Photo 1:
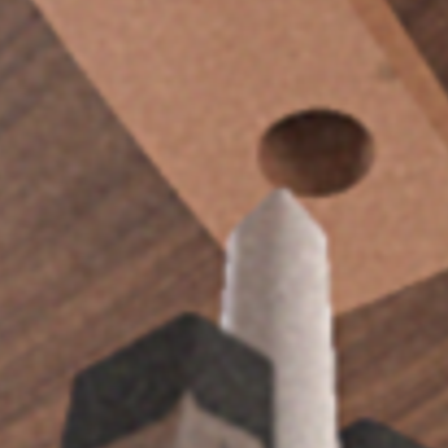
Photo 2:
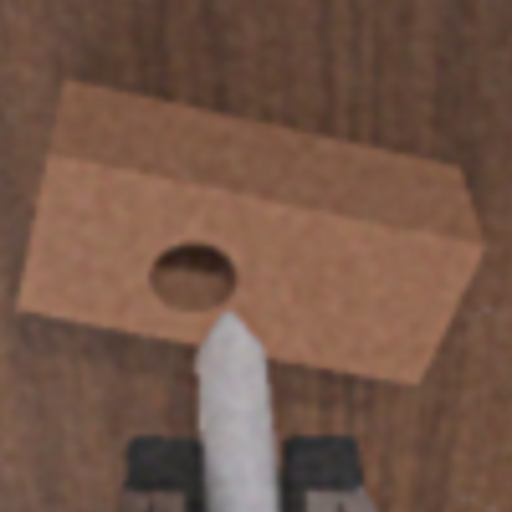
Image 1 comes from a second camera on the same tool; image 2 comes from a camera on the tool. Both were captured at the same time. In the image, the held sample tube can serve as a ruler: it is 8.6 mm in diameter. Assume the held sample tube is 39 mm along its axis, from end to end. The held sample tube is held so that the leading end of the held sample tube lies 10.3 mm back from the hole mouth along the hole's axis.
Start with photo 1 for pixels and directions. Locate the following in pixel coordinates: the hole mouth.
(316, 154)
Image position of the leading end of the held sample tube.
(278, 196)
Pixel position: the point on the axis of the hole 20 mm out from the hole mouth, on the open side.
(326, 279)
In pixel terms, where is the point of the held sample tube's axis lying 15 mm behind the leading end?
(276, 297)
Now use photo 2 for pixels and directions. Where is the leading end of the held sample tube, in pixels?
(228, 318)
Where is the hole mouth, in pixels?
(193, 278)
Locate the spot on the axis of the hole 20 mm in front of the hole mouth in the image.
(192, 373)
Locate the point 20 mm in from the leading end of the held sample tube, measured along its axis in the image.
(236, 423)
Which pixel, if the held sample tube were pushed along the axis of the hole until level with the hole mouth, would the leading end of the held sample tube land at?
(226, 272)
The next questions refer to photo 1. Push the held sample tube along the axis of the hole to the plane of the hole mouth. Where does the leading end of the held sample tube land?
(277, 136)
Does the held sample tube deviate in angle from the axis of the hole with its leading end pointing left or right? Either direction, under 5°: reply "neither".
neither
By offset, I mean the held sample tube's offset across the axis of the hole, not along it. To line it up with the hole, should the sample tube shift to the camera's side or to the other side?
the other side
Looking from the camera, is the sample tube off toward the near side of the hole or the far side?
Near side
